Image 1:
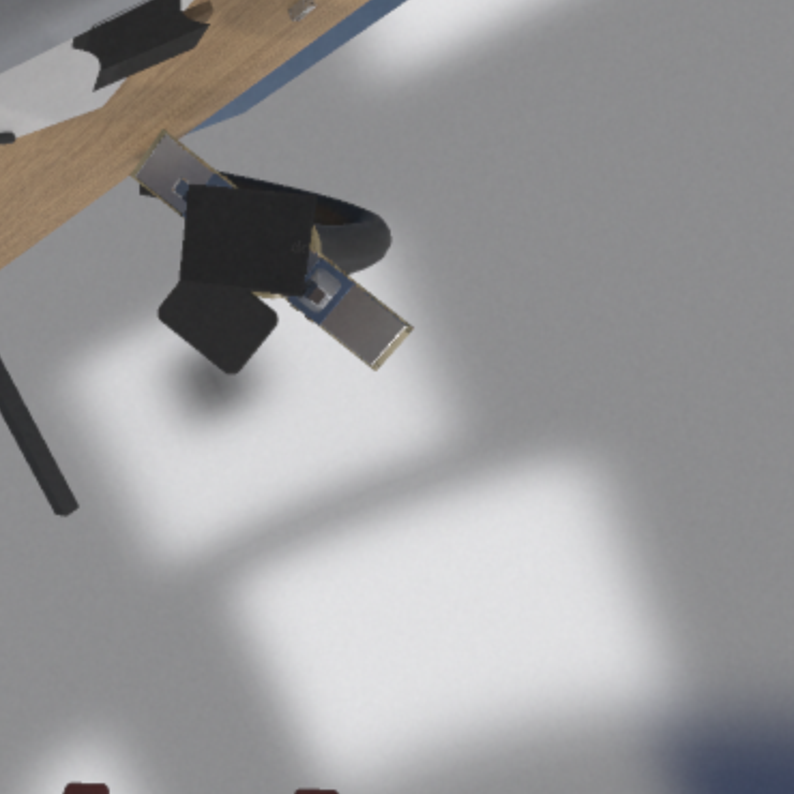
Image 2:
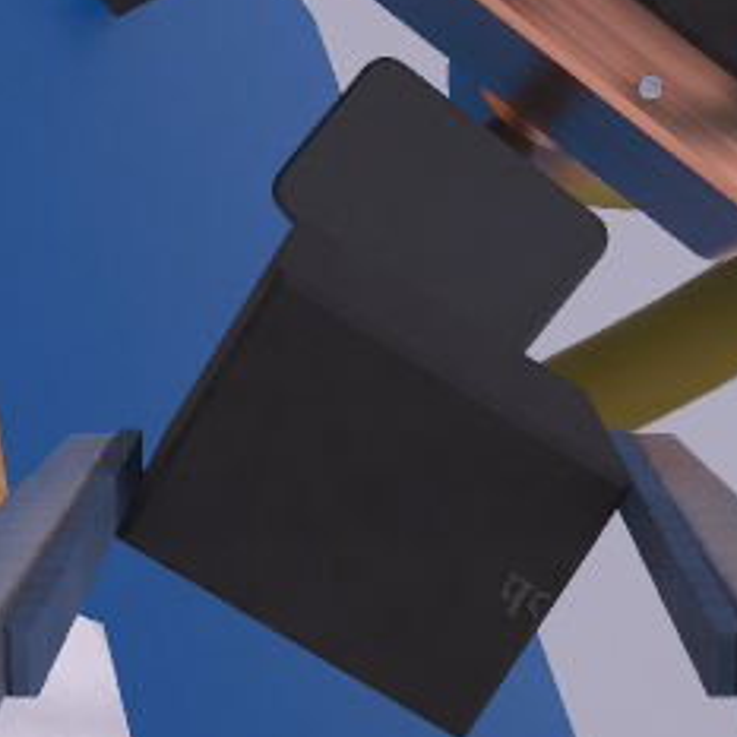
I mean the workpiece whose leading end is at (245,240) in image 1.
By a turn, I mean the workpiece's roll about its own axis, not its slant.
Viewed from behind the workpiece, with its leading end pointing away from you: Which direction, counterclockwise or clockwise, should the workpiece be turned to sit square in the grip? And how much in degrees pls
counterclockwise, 31.8 degrees
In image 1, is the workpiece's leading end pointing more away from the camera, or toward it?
toward
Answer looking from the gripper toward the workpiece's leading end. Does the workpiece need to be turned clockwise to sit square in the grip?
no
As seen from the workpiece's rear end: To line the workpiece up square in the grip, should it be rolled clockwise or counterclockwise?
counterclockwise
